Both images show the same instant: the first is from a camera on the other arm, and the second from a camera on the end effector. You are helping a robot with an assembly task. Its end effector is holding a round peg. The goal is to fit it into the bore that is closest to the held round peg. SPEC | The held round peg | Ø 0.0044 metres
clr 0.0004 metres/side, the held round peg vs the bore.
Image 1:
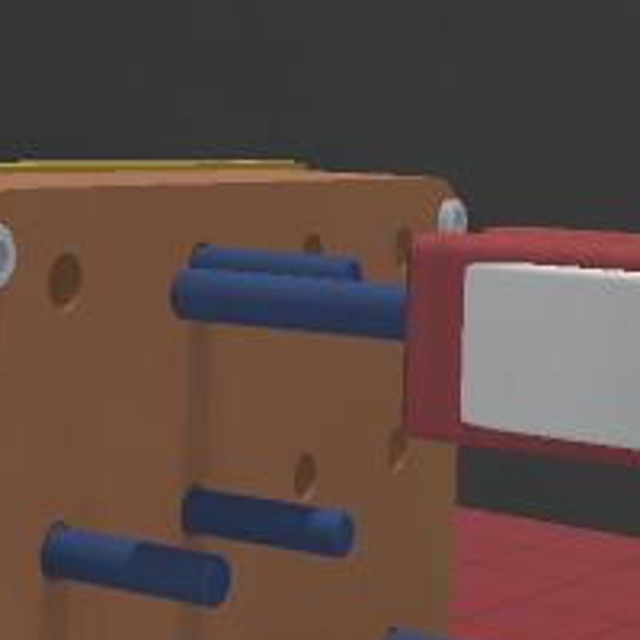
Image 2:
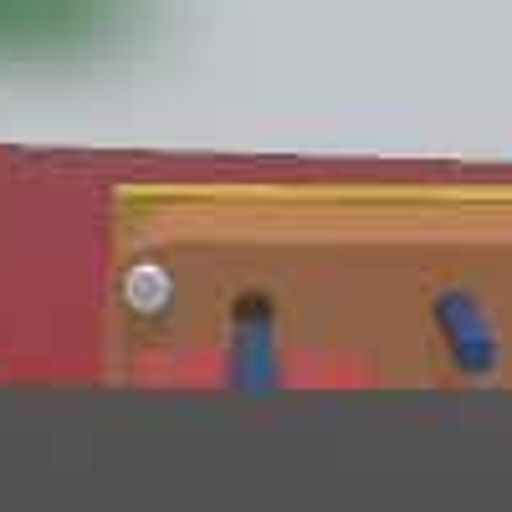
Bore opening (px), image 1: (65, 282)
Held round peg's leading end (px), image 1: (181, 293)
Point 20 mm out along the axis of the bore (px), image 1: (267, 300)
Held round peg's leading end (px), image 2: (252, 341)
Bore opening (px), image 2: (252, 311)
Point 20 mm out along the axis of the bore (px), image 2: (251, 363)
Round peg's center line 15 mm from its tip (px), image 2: (251, 385)
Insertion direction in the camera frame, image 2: [0.00, -0.13, 0.99]
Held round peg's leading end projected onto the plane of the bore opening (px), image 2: (252, 312)
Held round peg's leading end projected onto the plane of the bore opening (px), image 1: (65, 283)
